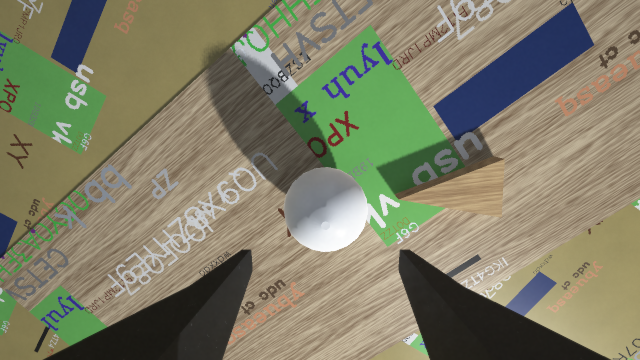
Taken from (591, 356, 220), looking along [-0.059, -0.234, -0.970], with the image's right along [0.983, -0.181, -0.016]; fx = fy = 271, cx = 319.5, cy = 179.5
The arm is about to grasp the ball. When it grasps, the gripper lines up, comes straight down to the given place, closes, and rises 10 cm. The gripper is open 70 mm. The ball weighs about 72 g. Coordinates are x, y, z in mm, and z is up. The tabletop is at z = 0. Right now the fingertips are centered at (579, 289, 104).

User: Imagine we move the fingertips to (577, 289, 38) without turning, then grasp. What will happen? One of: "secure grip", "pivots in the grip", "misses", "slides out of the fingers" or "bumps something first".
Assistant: secure grip
